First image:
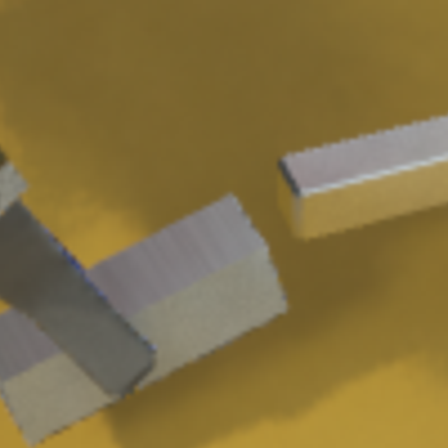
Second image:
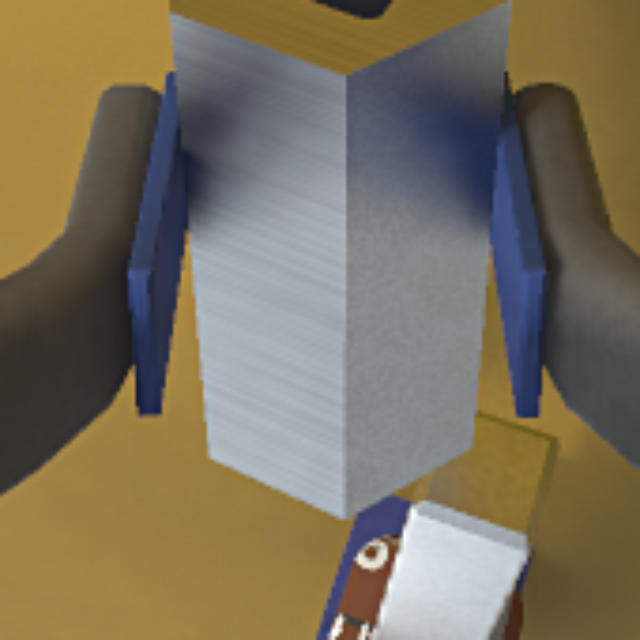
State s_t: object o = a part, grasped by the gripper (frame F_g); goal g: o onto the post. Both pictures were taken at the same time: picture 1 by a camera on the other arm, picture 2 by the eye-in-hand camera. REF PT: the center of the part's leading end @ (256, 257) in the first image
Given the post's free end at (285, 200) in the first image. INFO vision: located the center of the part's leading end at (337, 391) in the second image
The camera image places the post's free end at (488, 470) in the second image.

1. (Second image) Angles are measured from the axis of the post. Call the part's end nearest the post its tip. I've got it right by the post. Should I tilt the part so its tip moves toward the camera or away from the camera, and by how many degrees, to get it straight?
Tip away from the camera, 10°

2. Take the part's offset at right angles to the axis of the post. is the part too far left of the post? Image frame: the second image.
yes

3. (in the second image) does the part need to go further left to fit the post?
no

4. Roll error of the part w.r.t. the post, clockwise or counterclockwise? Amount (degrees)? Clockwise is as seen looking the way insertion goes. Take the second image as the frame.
Clockwise, 9°

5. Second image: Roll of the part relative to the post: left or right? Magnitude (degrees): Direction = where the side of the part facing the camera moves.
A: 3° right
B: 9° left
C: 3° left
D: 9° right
B
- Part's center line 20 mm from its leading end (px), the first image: (136, 319)
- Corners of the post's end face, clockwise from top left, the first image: (276, 163), (294, 196), (294, 237), (277, 204)
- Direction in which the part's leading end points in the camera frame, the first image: [0.88, -0.47, 0.08]
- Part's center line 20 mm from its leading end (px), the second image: (336, 208)
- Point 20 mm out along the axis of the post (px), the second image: (530, 361)
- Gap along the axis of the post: 0.9 cm
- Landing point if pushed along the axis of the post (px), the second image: (328, 438)
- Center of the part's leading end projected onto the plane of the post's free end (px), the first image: (313, 242)

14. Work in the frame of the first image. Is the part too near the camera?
Yes

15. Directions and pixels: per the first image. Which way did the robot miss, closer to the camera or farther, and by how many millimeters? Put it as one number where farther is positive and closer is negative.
-10 mm
